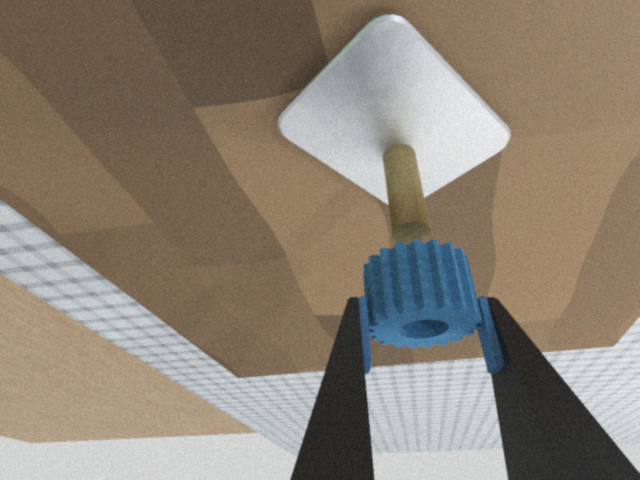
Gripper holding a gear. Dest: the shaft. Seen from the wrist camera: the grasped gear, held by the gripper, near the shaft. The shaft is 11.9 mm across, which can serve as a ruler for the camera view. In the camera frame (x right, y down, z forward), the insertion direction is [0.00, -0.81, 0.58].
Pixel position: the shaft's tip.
(411, 233)
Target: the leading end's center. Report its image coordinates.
(414, 267)
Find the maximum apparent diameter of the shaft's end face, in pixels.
39 px
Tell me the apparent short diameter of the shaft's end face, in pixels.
22 px
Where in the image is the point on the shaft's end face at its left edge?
(392, 236)
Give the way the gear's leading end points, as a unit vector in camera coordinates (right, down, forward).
[0.00, -0.83, 0.56]
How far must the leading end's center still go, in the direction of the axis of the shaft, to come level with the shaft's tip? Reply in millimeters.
10 mm
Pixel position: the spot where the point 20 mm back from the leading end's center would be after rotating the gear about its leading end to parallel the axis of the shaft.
(423, 328)
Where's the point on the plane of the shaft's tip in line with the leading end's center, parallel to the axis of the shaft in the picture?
(409, 241)
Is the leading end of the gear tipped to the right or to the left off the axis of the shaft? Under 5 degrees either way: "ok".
ok
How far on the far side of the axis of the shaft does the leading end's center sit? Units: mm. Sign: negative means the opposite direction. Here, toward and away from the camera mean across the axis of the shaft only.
4
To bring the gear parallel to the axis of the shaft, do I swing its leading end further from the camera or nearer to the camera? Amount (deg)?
further, 2 degrees
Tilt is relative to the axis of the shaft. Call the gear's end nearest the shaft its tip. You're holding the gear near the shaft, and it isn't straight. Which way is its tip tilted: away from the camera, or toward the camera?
toward
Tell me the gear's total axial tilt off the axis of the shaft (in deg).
2 degrees
